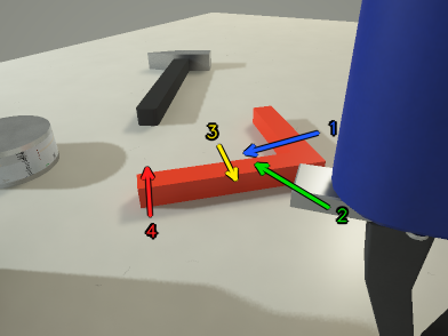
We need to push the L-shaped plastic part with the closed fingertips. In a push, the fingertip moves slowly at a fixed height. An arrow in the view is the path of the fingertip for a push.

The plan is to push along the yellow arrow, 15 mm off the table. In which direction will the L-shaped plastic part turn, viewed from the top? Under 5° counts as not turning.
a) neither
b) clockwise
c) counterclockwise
c
